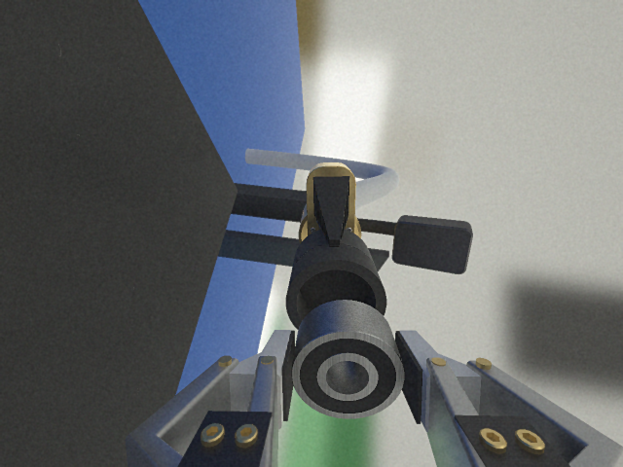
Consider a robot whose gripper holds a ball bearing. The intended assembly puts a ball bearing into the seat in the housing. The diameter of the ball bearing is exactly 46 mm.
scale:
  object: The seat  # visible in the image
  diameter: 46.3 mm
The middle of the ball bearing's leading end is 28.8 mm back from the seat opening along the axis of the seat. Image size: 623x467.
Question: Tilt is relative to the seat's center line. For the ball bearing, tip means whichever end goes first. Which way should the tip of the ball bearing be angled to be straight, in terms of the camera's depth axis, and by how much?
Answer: Toward the camera, 2.6°

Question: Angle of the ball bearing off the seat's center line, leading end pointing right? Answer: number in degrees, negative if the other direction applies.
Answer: 1.1

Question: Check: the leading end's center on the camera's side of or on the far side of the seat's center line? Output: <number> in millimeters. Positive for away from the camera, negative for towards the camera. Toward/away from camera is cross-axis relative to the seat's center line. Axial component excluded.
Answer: 0

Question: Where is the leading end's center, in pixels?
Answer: (344, 341)

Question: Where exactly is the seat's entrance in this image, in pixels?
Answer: (335, 305)

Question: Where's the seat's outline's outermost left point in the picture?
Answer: (296, 308)

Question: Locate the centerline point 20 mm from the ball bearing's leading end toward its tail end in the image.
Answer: (347, 375)

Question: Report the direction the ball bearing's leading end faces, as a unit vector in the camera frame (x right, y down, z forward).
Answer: [0.06, -0.31, 0.95]

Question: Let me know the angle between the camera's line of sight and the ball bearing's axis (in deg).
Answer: 40.2 degrees

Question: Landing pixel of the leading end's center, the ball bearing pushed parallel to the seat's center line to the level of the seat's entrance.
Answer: (340, 305)
